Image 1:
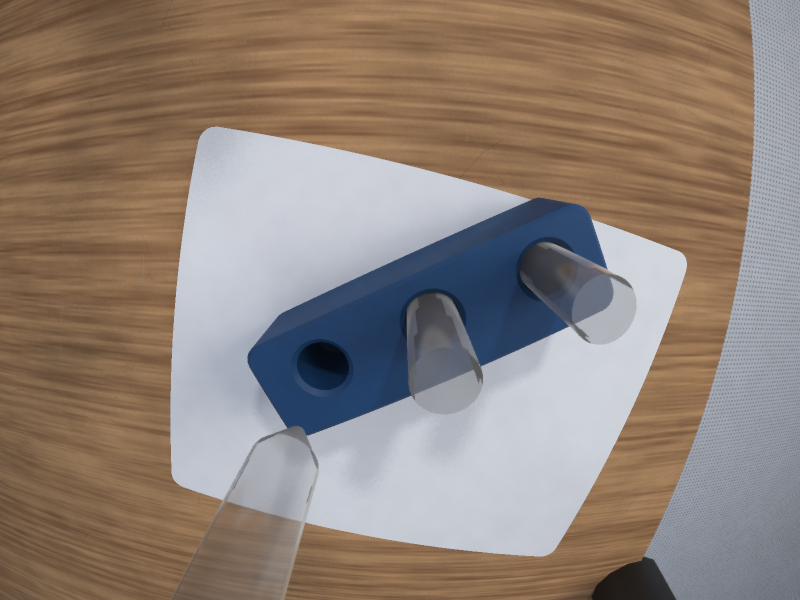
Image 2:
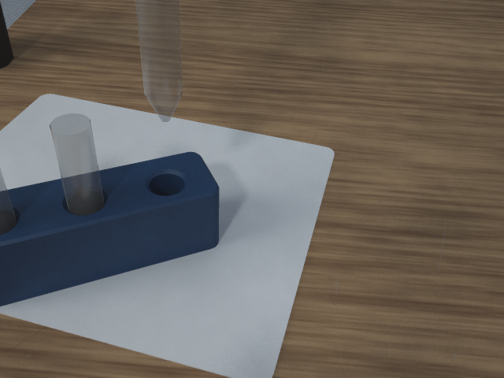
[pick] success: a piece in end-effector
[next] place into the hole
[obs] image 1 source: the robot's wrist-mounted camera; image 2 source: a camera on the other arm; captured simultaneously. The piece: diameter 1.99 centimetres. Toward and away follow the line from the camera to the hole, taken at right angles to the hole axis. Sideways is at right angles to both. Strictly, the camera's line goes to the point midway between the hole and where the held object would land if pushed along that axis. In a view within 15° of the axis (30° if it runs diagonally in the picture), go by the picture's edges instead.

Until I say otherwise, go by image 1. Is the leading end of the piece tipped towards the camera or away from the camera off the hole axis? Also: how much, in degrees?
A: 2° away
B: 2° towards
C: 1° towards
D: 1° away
A

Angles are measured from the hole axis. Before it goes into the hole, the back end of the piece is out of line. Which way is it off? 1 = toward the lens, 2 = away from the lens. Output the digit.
1

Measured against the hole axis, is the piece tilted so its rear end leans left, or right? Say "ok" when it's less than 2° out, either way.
ok

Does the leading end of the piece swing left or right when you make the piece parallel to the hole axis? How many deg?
1° left

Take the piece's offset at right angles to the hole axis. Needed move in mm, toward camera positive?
3 mm
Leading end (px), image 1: (297, 432)
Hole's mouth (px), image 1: (321, 368)
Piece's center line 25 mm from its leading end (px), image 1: (277, 479)
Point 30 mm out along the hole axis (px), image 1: (307, 406)
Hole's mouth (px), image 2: (166, 182)
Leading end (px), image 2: (165, 119)
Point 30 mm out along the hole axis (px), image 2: (163, 140)
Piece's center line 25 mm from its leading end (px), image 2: (162, 79)
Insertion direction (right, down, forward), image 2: [-0.04, 0.77, 0.64]
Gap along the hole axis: 42 mm
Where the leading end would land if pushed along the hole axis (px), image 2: (169, 179)
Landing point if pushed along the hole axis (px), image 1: (319, 375)
